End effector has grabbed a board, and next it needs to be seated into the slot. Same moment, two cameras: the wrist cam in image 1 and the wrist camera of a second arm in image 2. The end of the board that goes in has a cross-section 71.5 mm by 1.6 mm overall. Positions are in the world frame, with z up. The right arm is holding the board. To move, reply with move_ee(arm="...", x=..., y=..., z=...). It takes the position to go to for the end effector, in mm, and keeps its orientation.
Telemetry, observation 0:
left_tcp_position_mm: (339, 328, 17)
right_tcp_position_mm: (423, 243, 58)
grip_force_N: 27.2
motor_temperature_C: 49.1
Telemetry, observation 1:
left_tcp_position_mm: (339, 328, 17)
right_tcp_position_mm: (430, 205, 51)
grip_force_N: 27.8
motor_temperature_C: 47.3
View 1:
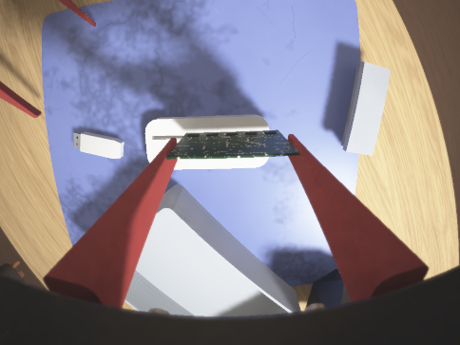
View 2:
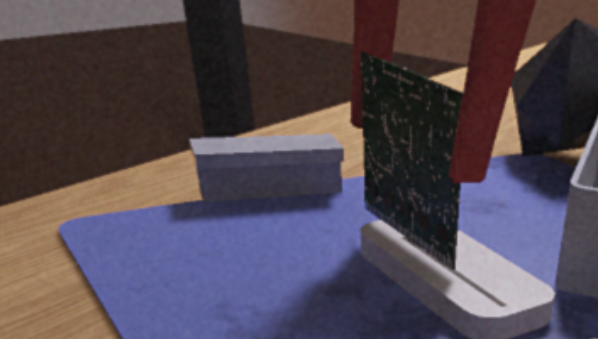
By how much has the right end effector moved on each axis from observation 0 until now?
(7, -38, -7)
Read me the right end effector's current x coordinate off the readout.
430 mm
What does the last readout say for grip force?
27.8 N
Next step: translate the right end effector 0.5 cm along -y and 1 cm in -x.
move_ee(arm="right", x=420, y=200, z=51)
